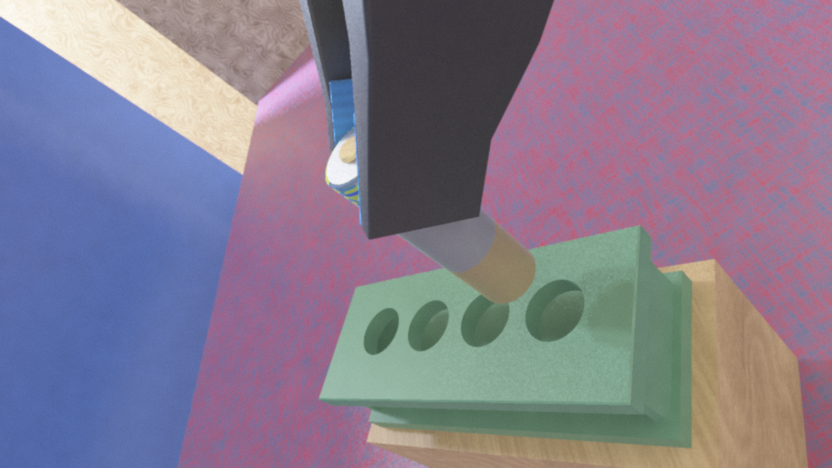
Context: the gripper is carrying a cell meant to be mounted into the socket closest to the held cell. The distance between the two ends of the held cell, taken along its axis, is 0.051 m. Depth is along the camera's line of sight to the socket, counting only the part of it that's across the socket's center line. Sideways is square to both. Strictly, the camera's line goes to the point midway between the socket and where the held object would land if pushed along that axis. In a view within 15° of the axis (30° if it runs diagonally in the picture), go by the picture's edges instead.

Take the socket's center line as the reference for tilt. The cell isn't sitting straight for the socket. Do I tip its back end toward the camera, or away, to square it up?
Away
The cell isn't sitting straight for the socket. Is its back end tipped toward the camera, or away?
Toward
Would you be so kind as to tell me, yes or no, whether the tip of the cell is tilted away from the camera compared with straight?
Yes
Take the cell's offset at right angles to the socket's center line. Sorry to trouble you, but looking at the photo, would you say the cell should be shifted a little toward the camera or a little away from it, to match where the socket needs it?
toward
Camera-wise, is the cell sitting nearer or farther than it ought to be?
farther
